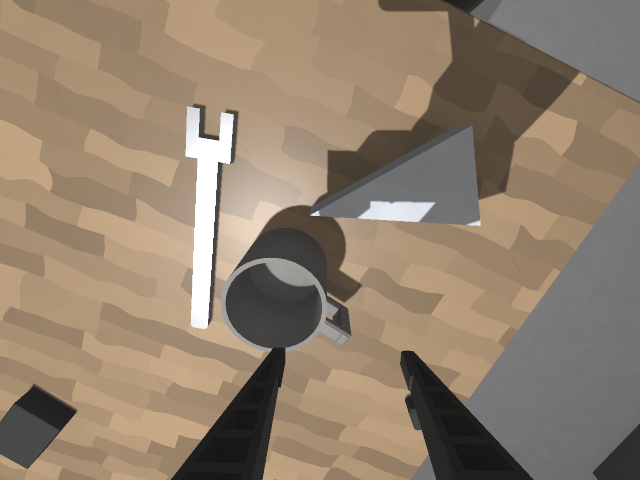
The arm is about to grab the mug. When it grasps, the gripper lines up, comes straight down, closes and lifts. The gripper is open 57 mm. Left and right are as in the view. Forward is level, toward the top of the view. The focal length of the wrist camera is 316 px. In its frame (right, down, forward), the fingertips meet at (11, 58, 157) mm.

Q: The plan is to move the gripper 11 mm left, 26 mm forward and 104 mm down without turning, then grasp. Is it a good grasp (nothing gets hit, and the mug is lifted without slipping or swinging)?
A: No.
